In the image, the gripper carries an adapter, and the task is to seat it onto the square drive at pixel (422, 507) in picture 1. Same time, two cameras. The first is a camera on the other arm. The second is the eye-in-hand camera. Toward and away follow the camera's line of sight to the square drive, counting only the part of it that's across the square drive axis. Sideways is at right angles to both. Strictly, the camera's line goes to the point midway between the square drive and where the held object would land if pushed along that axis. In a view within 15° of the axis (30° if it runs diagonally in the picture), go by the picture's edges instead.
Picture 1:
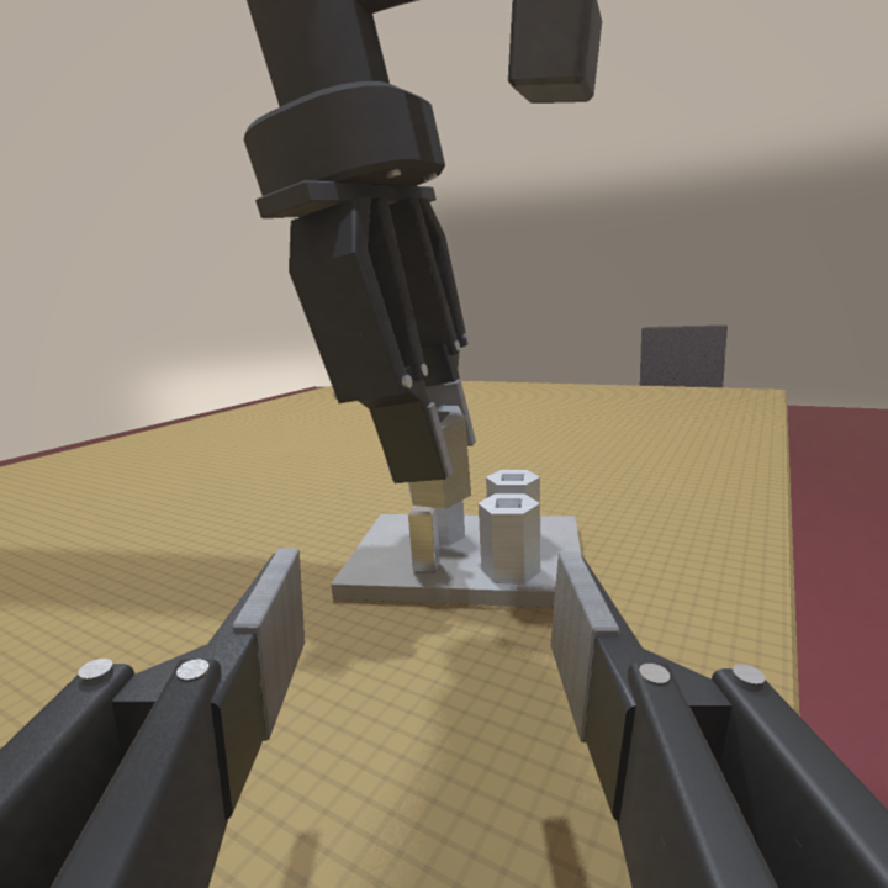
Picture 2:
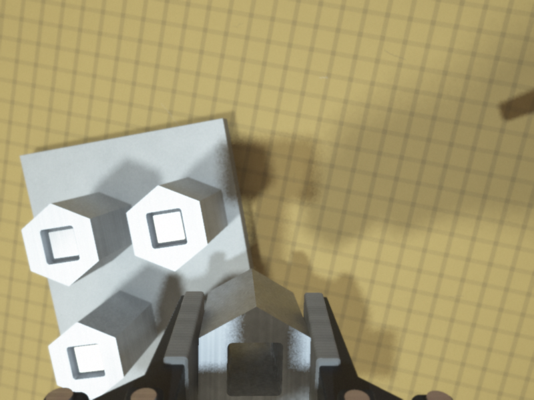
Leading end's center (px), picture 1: (439, 492)
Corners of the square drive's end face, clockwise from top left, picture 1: (414, 503), (434, 503), (430, 511), (409, 511)
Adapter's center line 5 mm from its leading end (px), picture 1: (438, 482)
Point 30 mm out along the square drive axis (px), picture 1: (417, 451)
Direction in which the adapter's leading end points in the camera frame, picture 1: [0.09, 0.90, 0.43]
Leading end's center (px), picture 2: (250, 315)
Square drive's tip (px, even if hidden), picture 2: (192, 346)
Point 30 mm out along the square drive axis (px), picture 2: (165, 389)
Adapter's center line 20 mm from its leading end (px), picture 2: (252, 340)
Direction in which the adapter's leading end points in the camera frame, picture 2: [-0.06, -0.10, 0.99]
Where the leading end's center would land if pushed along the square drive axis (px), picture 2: (258, 296)
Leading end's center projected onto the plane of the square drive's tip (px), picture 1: (442, 529)

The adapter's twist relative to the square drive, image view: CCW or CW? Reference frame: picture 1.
CW

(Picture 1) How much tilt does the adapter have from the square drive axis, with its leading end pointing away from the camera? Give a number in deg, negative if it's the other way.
+10

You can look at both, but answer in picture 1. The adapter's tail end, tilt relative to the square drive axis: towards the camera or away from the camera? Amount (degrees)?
10 deg towards

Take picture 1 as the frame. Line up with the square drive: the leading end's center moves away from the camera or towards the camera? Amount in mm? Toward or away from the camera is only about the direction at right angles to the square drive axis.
30 mm away

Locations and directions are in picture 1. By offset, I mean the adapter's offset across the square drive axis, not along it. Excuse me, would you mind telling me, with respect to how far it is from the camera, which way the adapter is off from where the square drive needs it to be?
Too near the camera

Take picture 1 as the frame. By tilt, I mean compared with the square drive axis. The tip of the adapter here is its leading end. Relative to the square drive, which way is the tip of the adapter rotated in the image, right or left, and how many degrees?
Right, 2 degrees
